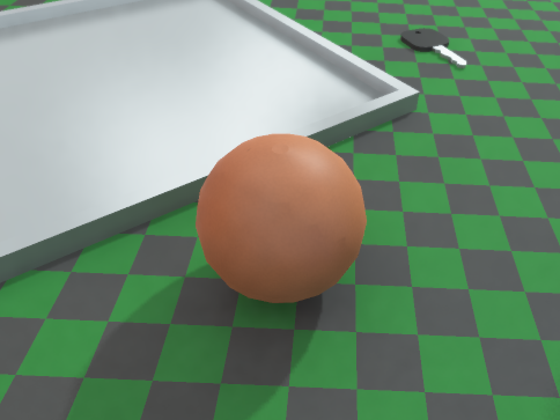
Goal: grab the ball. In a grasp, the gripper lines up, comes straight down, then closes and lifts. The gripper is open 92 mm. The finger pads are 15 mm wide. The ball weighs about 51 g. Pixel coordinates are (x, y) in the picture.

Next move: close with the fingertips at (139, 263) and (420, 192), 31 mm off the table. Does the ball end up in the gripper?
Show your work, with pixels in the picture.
Way in: clear.
The fingers overlap it by 24 mm from their tips.
Width at the pads: 52 mm
Once gripped, the pads press on it about 10° from head-on.
Weight: about 51 g
Center of mass: (282, 218), 8 mm horizontally from the middle of where it's gripped
The pads can hold that.
Answer: Yes.
